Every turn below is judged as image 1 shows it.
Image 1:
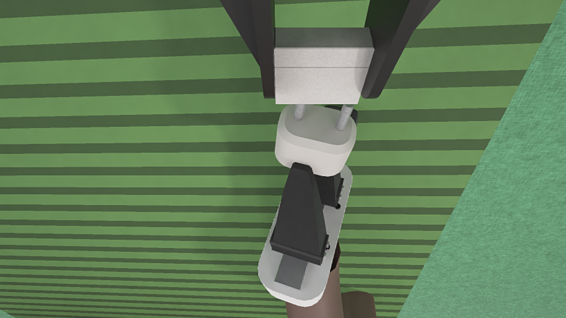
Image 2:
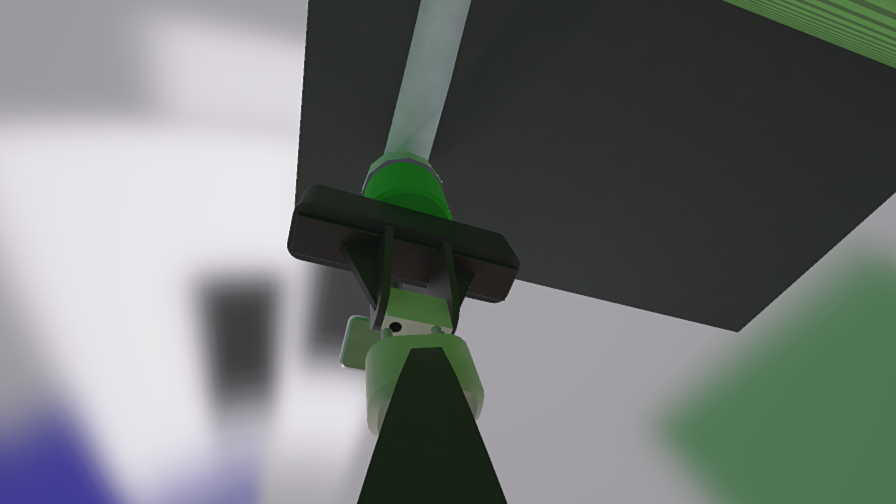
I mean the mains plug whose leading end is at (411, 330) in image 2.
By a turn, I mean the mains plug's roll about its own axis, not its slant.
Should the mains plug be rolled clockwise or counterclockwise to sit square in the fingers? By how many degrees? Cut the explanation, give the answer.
Clockwise, 6°
